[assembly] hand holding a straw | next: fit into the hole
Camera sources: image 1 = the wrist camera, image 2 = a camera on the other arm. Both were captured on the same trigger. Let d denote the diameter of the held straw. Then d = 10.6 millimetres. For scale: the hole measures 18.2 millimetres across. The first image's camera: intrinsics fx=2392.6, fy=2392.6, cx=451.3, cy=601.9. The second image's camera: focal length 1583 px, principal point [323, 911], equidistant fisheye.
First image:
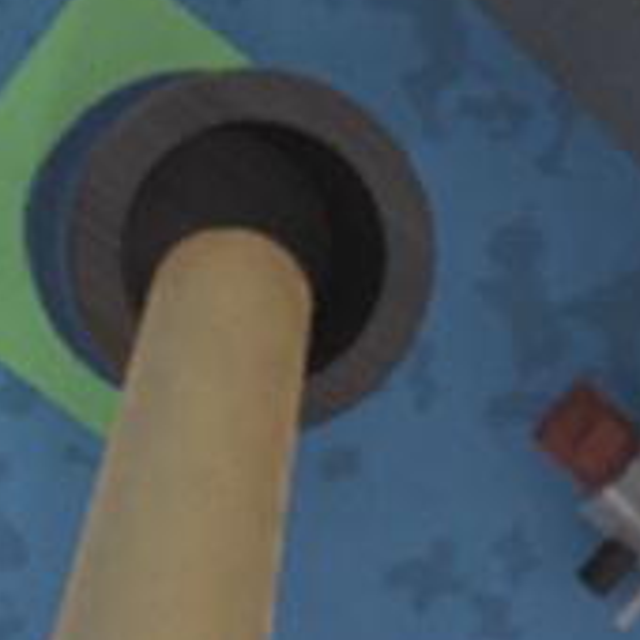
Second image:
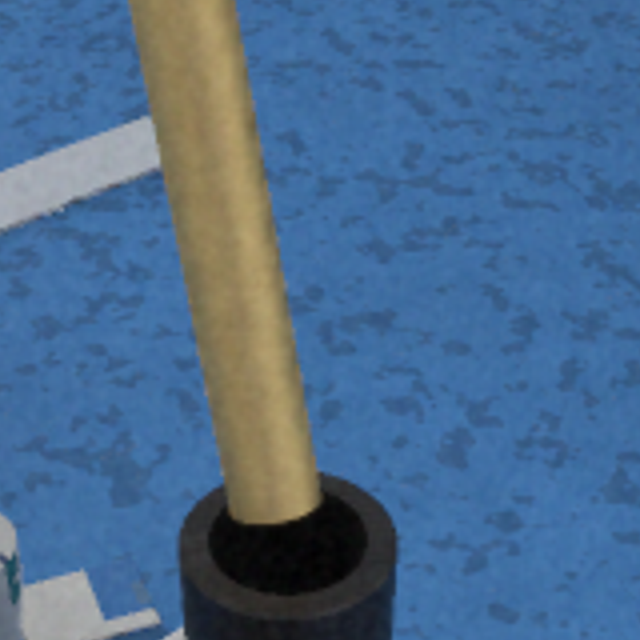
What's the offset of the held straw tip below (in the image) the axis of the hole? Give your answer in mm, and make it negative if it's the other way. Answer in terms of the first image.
+3
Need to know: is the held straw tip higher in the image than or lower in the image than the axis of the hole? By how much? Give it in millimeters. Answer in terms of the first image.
3 mm lower
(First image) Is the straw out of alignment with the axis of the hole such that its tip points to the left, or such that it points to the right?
right
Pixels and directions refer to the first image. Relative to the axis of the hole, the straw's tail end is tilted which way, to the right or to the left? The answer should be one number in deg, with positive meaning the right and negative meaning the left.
-9
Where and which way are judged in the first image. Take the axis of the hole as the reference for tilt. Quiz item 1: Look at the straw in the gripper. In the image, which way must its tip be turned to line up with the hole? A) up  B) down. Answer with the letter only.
B
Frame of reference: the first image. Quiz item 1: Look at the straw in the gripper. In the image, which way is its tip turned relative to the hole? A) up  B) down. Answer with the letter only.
A
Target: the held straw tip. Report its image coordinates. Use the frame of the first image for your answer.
[231, 303]
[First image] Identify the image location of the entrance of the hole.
[254, 255]
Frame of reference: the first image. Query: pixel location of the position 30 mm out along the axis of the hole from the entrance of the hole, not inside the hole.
[308, 268]
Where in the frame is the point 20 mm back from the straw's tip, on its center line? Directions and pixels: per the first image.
[205, 429]
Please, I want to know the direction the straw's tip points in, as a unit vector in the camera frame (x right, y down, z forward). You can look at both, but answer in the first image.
[-0.01, -0.48, 0.87]
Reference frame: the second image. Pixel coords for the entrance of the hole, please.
[287, 538]
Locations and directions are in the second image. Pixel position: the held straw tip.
[276, 504]
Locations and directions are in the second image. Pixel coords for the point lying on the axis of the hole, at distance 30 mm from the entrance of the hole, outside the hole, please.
[286, 327]
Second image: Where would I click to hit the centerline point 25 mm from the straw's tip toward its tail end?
[237, 298]
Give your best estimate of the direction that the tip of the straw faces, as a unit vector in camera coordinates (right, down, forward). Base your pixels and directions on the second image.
[0.15, 0.78, 0.60]
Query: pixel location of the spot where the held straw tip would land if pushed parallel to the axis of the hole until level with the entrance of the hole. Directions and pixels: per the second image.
[276, 518]
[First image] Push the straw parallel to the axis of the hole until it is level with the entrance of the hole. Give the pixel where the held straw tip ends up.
[228, 302]
